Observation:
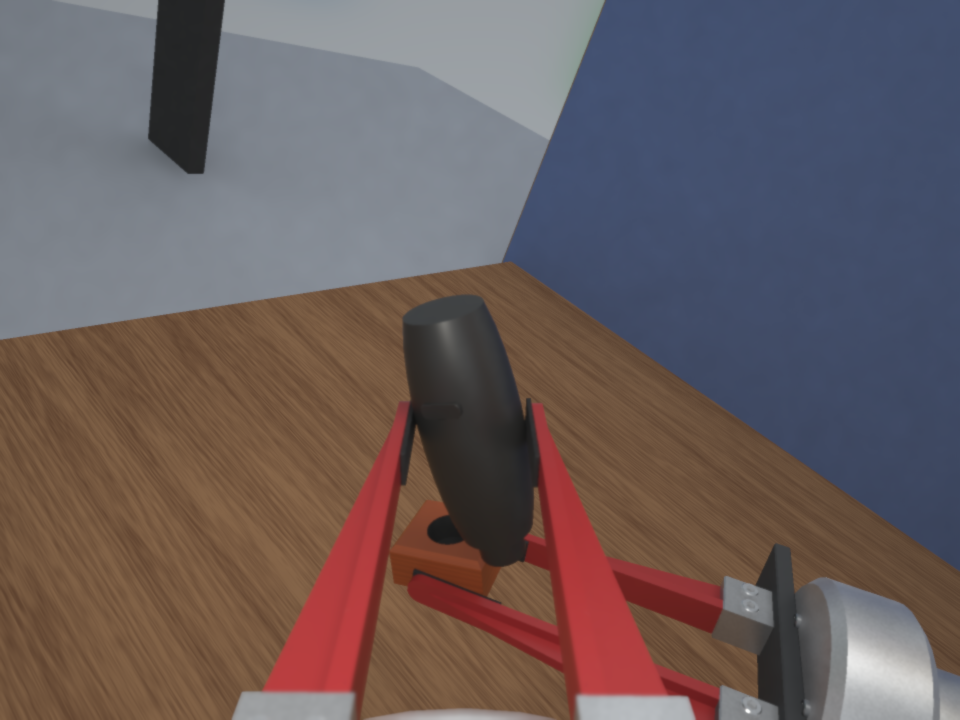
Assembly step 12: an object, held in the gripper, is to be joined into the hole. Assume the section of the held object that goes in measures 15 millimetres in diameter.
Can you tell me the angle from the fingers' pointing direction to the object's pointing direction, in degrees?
92

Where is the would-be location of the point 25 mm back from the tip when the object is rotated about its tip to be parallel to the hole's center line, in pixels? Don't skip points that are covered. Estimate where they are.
(499, 486)

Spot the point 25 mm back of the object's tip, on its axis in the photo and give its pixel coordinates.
(487, 487)

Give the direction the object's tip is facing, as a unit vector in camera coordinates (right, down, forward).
[0.21, 0.90, 0.37]

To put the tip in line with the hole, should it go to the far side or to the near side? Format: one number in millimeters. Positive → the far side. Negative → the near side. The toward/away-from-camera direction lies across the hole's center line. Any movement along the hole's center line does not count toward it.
20.4

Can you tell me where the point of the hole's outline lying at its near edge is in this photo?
(450, 544)

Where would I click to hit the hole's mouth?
(450, 529)

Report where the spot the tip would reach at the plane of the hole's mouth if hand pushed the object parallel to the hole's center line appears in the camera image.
(504, 564)

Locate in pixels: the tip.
(503, 551)

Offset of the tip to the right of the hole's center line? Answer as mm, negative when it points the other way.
17.2

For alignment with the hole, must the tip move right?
No

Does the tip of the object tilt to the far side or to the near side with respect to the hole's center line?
Near side

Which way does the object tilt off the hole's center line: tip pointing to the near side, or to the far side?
Near side

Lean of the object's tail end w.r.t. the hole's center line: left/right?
Left

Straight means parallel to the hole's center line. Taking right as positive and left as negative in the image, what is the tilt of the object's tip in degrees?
9°
